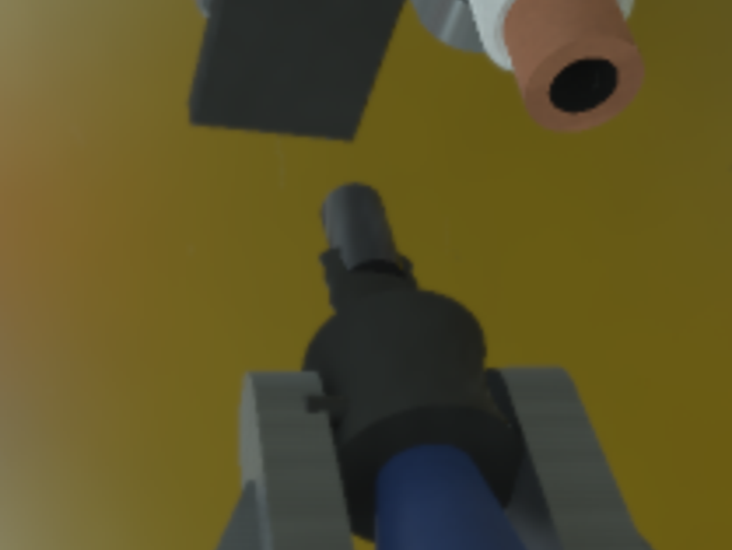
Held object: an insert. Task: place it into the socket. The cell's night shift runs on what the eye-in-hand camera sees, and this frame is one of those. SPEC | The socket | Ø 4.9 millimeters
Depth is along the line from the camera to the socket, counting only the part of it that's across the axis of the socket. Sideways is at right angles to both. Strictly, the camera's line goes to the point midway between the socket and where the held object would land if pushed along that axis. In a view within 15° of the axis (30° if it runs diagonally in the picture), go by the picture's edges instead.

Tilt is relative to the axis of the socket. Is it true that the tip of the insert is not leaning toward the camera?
Yes

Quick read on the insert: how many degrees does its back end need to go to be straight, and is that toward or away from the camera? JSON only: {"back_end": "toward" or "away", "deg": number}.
{"back_end": "away", "deg": 9}

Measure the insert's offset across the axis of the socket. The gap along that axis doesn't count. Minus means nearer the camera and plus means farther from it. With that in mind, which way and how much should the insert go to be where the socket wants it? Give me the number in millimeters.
-1 mm

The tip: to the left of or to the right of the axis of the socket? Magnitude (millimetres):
18 mm left
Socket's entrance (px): (583, 85)
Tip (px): (351, 208)
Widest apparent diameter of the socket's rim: 74 px
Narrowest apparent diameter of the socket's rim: 50 px
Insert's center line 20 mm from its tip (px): (399, 384)
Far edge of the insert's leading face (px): (360, 232)
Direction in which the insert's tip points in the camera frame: [-0.04, -0.69, 0.72]
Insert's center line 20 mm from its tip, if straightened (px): (393, 420)
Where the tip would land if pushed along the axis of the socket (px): (344, 173)
